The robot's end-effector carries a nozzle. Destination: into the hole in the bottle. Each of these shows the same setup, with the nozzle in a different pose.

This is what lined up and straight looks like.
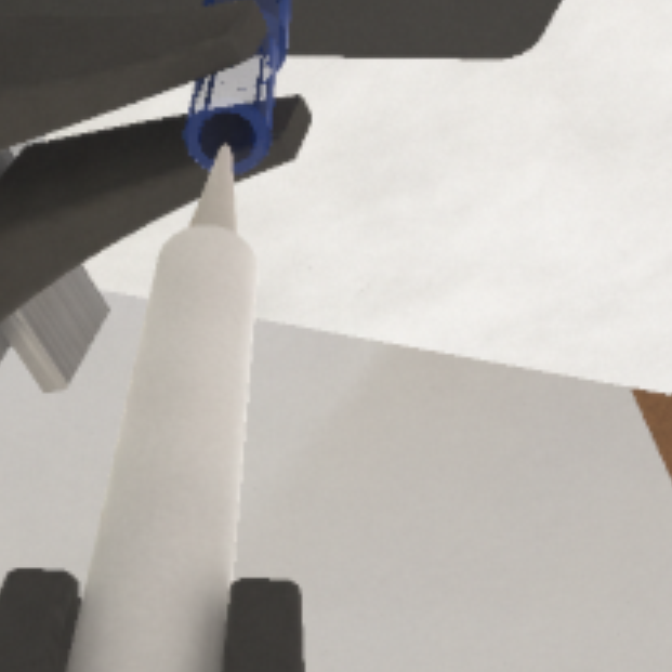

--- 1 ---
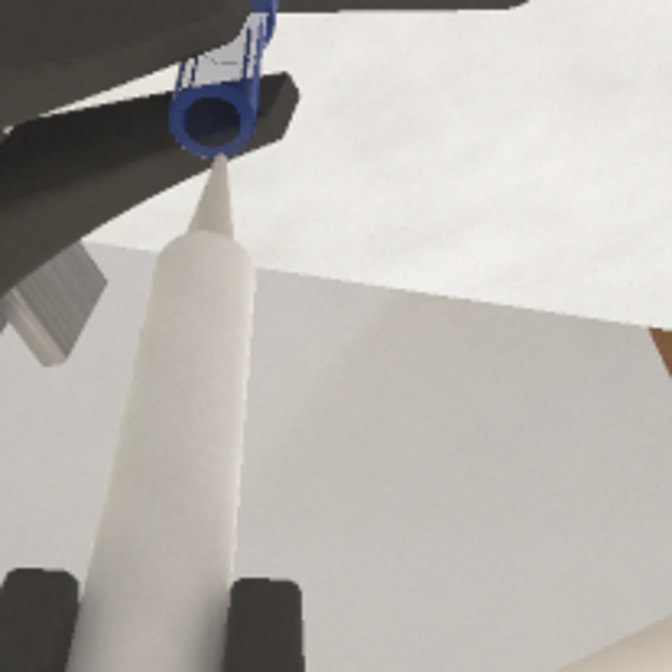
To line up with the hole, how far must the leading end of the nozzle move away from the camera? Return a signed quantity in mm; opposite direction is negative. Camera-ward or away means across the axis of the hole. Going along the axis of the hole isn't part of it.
-4
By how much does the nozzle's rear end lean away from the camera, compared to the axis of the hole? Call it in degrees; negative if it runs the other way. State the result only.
-4
